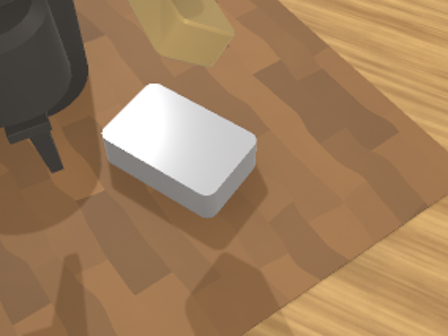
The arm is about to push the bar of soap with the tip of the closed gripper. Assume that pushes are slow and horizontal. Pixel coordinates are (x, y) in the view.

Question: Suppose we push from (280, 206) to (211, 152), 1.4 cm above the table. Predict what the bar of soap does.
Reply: It slides, and turns counterclockwise by about 10° (seen from above).
